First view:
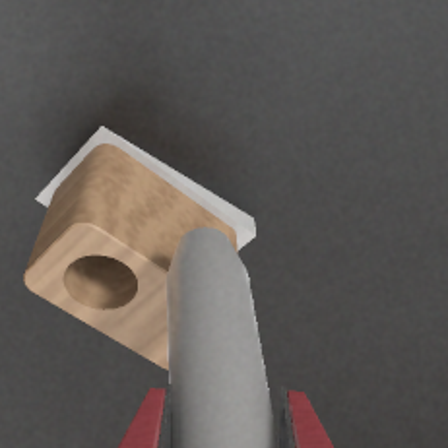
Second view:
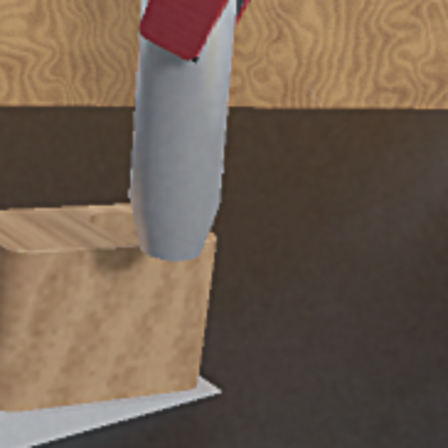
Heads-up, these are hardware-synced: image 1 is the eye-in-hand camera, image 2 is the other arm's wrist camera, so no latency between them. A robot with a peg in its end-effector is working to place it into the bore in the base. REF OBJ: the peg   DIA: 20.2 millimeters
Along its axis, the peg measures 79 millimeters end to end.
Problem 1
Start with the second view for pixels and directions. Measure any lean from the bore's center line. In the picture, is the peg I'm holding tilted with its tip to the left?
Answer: No
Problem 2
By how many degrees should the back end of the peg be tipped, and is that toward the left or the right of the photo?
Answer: 3°, toward the right.
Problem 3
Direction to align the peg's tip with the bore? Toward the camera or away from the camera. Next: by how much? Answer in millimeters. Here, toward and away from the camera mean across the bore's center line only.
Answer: Away, 33 mm
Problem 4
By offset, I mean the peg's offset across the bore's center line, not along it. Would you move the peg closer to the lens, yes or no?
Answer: No
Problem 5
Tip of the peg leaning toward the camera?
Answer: No
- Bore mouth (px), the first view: x=100, y=283
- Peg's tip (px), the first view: x=203, y=247
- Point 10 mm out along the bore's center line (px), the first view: x=94, y=309
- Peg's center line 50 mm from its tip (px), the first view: x=221, y=420
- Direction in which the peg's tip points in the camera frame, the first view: [-0.05, -0.58, 0.81]
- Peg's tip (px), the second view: x=170, y=249
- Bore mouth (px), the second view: x=131, y=223
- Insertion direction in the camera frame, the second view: [-0.09, 0.97, 0.21]
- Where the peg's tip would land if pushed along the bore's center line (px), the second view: x=168, y=267
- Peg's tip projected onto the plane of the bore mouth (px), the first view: x=204, y=236
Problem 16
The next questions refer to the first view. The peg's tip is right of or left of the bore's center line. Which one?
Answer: Right
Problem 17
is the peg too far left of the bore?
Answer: no
